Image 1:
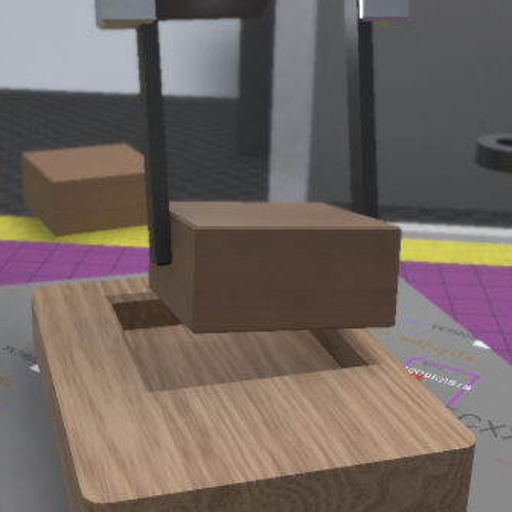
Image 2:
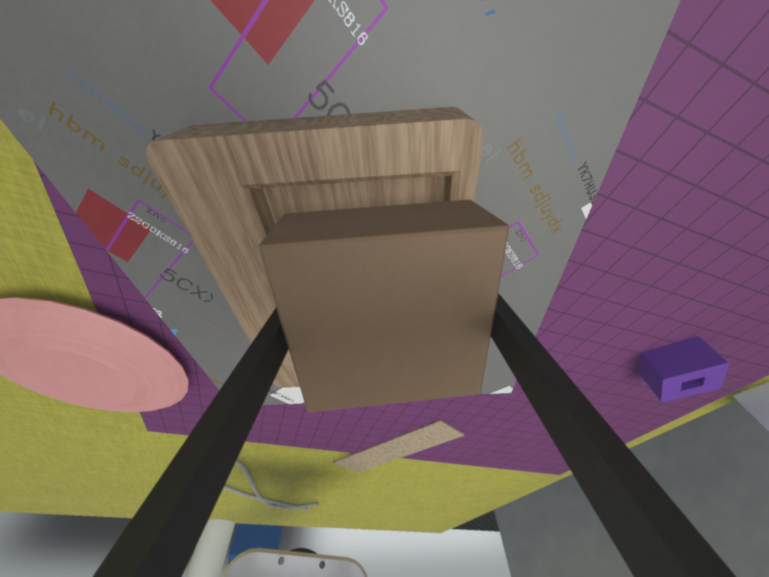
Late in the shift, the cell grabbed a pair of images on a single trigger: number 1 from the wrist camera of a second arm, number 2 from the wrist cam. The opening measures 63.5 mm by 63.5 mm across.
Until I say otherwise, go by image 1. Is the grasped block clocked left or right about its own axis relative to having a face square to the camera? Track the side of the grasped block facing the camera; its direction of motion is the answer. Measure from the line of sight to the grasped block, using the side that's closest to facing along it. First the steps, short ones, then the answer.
Across its leading end, its midline runs from [170, 310] to [350, 305]
Square to the camera, that would run from [168, 303] to [358, 312]
So it's rolled about 19° right
=> Right
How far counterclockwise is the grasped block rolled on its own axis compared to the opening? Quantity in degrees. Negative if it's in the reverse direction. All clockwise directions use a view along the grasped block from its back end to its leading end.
-1
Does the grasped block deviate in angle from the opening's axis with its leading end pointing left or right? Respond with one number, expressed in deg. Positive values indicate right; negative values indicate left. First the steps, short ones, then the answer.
Leading end at [263, 307]
20 mm back along its center line: [266, 241]
If it were straight, that would be at [265, 244]
The difference has a component of 0.9 px right
At about 3.4 px/mm, that's 0.9 / 3.4 = 0.3 mm
Its back end leans asin(0.3 / 20) = 1° that way, so its leading end points left
=> -1
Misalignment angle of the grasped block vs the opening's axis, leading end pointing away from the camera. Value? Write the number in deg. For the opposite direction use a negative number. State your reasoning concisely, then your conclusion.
If it were straight, the grasped block would be seen about 67° from end-on
It's seen about 78° from end-on
Its back end leans 78 - 67 = 11° away from the camera, so its leading end points toward the camera
=> -11
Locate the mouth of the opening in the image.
[232, 327]
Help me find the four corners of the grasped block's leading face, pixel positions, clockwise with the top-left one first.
[151, 290], [316, 287], [391, 327], [193, 333]
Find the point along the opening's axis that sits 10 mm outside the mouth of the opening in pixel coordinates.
[233, 297]
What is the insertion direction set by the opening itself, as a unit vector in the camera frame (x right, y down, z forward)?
[-0.02, 0.93, 0.36]
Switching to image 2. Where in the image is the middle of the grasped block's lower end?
[383, 286]
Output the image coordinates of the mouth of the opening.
[360, 268]
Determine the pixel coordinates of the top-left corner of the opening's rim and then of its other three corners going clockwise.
[247, 191], [453, 177], [439, 321], [298, 329]
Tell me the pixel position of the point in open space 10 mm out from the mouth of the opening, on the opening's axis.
[359, 285]
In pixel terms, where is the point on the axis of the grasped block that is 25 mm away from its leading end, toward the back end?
[390, 328]
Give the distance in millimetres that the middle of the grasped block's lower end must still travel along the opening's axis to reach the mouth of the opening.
7.1 mm
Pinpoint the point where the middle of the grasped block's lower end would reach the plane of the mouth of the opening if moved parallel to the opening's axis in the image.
[383, 274]
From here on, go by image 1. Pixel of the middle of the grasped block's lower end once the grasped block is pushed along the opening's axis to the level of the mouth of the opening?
[262, 329]
